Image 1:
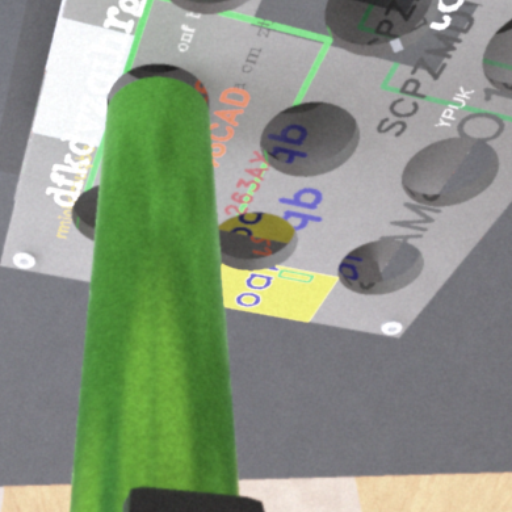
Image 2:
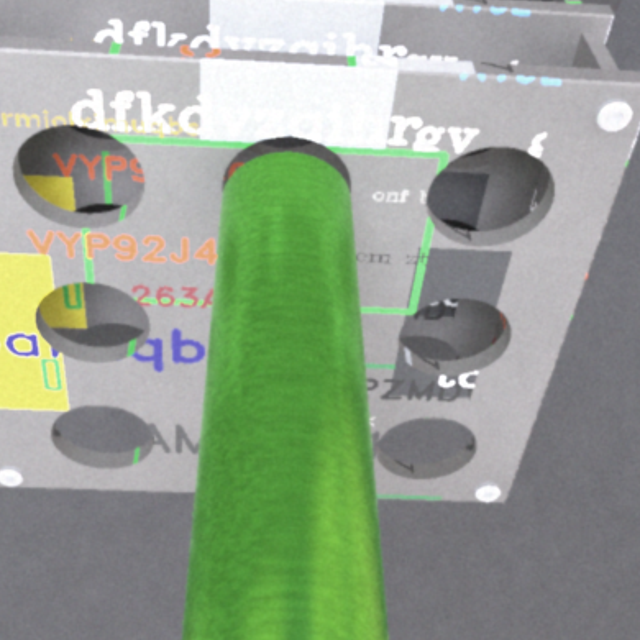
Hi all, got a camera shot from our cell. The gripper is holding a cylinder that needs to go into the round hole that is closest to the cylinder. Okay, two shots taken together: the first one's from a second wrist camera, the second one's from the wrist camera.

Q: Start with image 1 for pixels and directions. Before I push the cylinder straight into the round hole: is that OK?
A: Yes. It's lined up and straight, so push it straight in.
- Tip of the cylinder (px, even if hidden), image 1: (158, 112)
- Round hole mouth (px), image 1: (157, 105)
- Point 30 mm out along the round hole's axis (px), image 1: (157, 209)
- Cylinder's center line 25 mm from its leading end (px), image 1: (157, 199)
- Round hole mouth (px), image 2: (286, 188)
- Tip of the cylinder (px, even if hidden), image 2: (286, 197)
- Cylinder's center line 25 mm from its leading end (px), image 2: (286, 304)
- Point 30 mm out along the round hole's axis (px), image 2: (287, 318)
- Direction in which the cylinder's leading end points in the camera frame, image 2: [0.00, -0.62, 0.79]
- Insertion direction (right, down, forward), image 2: [-0.01, -0.62, 0.79]
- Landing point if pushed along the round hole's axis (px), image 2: (286, 189)
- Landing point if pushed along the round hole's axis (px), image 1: (158, 106)
